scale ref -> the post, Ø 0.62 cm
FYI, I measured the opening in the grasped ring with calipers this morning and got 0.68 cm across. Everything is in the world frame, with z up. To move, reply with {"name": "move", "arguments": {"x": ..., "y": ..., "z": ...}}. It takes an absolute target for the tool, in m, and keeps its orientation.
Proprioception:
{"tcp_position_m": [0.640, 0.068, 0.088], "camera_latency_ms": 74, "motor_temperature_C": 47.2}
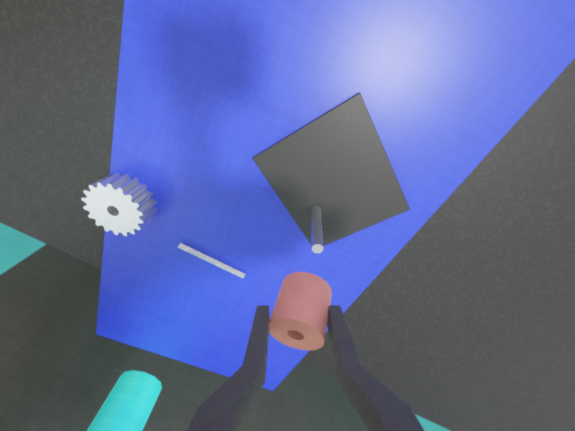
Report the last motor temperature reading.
47.2 C
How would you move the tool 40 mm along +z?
{"name": "move", "arguments": {"x": 0.640, "y": 0.068, "z": 0.128}}
